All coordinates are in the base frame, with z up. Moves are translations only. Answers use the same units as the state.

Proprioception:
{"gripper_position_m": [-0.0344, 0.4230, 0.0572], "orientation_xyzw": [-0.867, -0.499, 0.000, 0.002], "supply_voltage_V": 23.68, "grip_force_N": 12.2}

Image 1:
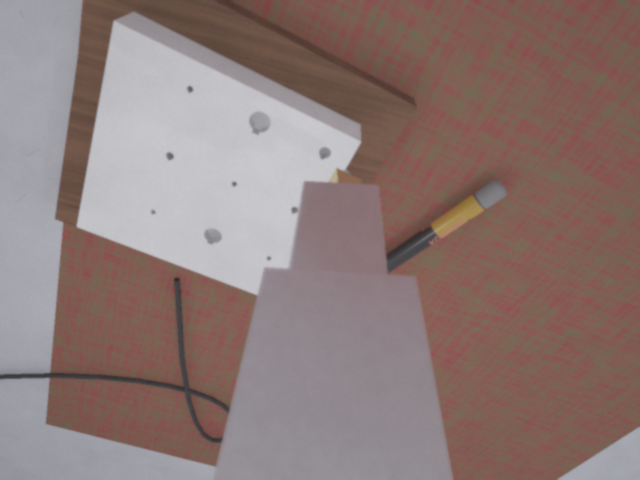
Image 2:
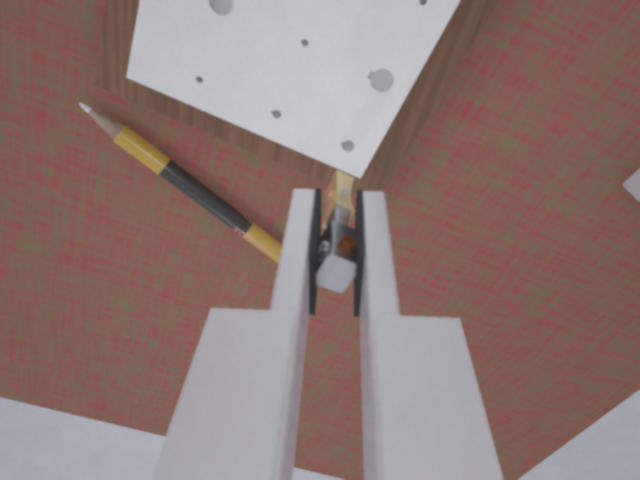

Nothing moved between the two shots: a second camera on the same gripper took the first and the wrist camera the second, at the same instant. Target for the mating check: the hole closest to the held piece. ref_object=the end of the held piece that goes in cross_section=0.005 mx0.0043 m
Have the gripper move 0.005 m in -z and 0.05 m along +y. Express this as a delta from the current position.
[0.0000, 0.0500, -0.0050]
